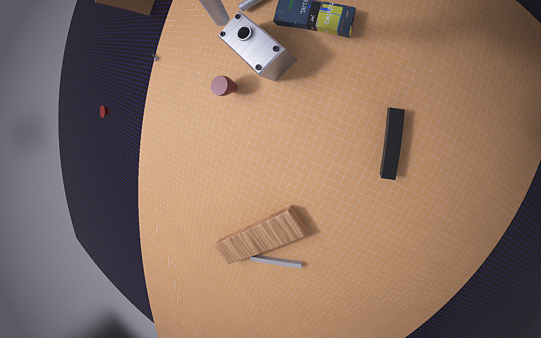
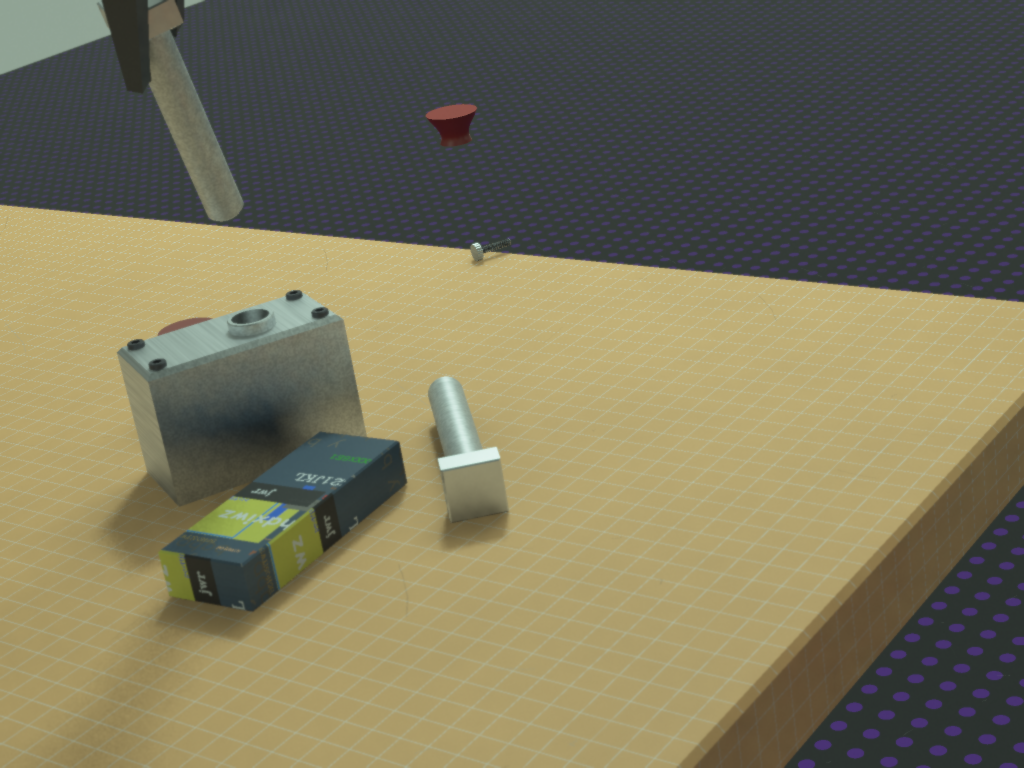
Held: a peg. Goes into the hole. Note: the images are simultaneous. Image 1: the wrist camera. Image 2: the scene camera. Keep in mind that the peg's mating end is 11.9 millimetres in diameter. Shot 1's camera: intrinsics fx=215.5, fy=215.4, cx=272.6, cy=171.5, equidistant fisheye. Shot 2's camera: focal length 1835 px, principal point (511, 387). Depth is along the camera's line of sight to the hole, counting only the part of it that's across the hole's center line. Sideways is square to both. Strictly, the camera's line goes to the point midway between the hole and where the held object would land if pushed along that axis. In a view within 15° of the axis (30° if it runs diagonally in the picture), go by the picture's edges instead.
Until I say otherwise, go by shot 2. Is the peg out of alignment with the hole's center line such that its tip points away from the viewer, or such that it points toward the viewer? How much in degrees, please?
18° away
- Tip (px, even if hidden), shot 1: (222, 20)
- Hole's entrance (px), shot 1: (243, 32)
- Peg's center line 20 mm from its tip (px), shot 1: (216, 9)
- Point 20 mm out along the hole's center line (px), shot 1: (232, 25)
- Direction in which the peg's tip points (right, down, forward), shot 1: [0.00, -0.28, 0.96]
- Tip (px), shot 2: (226, 211)
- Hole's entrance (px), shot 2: (250, 316)
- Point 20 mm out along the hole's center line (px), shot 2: (237, 258)
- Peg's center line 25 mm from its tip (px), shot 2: (199, 148)
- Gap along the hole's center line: 35.6 mm
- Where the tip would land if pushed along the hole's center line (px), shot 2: (249, 316)
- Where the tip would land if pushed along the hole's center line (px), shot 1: (243, 32)
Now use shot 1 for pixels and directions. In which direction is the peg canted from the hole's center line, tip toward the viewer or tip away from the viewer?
Away
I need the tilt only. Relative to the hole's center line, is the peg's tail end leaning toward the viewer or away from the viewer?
Toward
